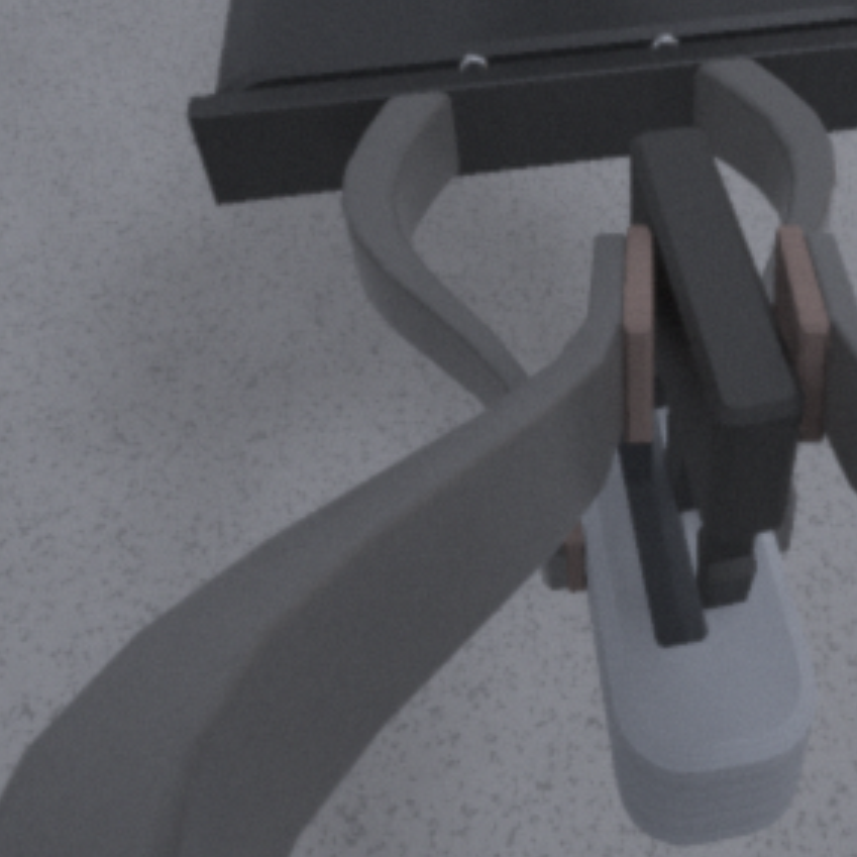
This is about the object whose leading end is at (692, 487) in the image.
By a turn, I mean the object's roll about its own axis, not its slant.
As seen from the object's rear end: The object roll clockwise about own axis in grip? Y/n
no
